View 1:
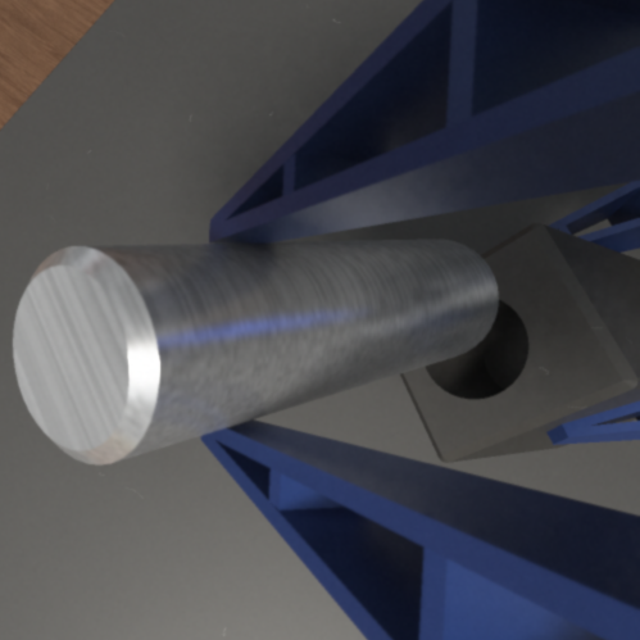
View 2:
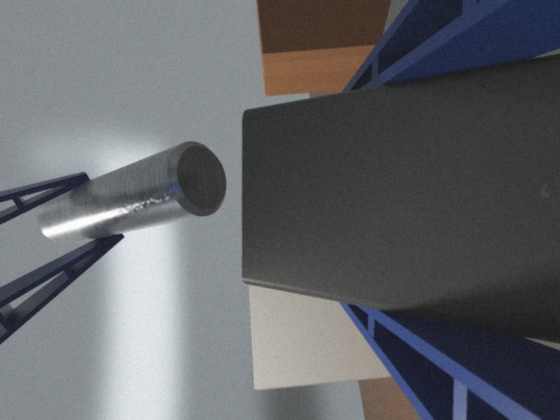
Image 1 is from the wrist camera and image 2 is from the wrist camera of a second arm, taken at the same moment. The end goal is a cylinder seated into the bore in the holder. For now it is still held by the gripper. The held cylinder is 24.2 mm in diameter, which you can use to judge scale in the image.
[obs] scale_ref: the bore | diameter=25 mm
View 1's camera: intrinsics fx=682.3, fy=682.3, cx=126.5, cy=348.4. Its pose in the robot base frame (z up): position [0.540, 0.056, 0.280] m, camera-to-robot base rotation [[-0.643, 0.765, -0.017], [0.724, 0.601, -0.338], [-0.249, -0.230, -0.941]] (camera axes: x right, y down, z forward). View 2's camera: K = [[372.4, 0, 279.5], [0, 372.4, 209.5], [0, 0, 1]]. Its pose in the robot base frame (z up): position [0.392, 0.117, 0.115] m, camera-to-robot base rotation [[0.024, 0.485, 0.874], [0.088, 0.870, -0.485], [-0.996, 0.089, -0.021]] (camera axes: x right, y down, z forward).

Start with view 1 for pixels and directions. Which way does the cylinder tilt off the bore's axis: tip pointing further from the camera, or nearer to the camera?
further

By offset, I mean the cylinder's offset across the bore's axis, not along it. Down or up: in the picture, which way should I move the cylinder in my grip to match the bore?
down

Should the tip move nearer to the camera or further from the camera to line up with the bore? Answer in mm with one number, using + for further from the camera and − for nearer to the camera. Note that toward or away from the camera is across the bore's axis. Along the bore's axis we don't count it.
5.0

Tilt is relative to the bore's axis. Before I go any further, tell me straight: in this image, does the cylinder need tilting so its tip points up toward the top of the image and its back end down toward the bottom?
No
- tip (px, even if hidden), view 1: (437, 299)
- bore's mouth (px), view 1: (471, 346)
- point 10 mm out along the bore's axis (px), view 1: (451, 345)
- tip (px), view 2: (203, 177)
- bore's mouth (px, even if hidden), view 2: (296, 192)
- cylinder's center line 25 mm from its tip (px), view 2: (155, 191)
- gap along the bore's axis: 28.8 mm
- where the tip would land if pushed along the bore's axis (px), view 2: (276, 174)
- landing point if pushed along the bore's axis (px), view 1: (500, 309)

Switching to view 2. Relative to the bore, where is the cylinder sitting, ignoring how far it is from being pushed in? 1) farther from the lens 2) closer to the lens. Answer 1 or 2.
2
